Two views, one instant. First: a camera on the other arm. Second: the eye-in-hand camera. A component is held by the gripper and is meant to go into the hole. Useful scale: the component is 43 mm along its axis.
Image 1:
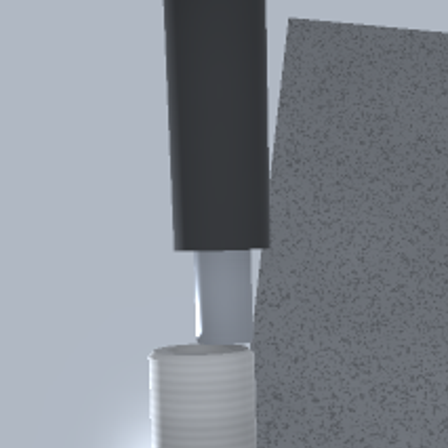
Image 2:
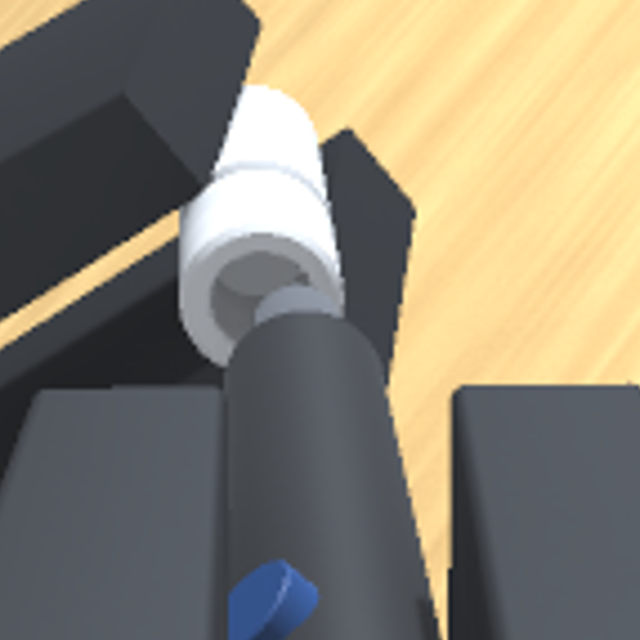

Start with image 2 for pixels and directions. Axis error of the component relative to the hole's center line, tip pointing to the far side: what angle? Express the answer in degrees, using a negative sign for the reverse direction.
0
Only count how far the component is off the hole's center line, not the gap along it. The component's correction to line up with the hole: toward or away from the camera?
Toward
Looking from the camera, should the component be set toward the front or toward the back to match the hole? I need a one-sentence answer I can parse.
It should be set toward the front.
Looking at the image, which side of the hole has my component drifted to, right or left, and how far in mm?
Right, 1.5 mm
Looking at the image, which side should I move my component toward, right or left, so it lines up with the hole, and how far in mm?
Left, 1.5 mm
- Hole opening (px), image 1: (201,349)
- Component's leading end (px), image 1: (224,341)
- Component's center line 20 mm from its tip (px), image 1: (216,66)
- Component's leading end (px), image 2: (296,325)
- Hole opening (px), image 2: (261,302)
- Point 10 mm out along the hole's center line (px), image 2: (269,391)
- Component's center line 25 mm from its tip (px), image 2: (328,590)
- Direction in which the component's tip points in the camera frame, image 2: [-0.02, -0.26, 0.97]
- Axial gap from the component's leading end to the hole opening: 0.4 mm
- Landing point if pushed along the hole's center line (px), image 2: (296,321)
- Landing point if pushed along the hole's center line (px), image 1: (225,347)
